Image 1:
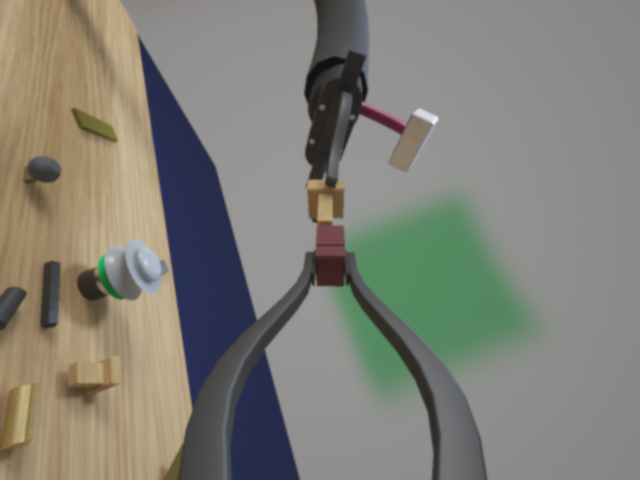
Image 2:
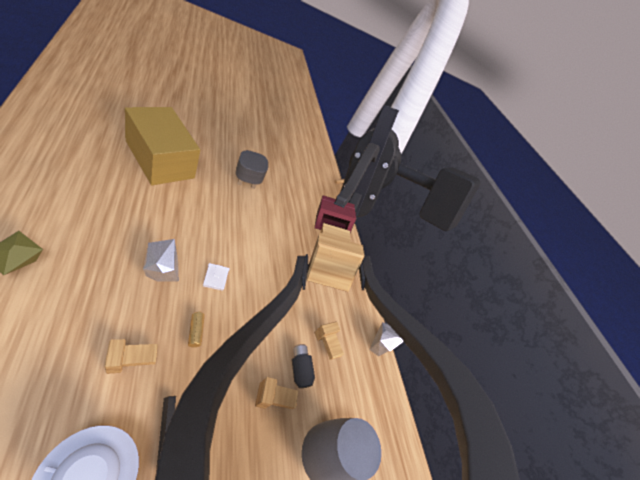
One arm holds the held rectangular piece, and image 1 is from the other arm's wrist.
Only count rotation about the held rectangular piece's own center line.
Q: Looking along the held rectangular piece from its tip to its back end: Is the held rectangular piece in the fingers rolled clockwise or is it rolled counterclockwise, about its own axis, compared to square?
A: Counterclockwise
